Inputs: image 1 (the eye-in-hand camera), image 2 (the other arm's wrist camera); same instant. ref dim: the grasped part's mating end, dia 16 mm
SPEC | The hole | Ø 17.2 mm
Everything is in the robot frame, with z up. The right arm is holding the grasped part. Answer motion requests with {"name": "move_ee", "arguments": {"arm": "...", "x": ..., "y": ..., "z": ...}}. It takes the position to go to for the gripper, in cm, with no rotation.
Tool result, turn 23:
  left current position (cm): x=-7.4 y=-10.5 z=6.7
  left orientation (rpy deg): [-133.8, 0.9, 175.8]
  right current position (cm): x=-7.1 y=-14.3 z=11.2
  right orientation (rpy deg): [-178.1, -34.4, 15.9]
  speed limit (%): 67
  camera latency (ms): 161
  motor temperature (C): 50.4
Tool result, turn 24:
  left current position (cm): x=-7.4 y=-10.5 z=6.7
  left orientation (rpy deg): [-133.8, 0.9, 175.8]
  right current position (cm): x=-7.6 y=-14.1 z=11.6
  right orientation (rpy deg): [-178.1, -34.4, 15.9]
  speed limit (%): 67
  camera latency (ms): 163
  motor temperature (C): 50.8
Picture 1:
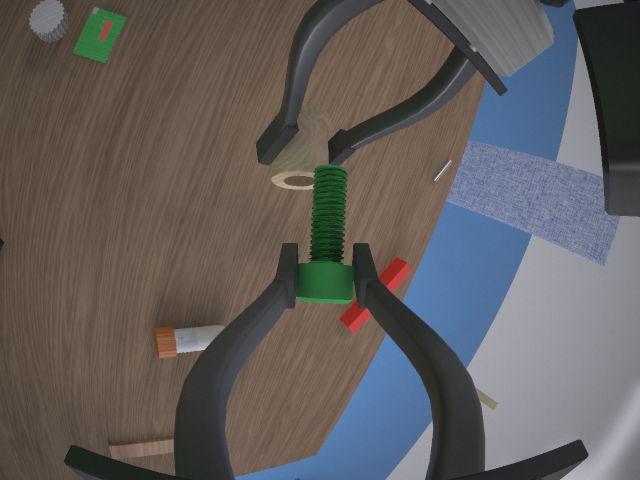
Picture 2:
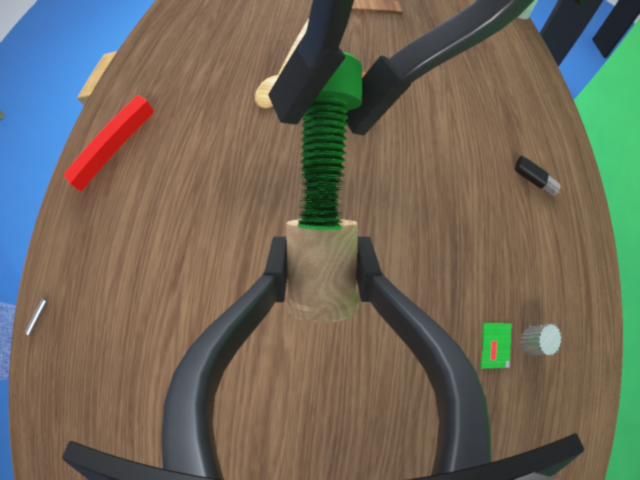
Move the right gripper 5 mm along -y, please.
{"name": "move_ee", "arguments": {"arm": "right", "x": -7.6, "y": -14.6, "z": 11.6}}
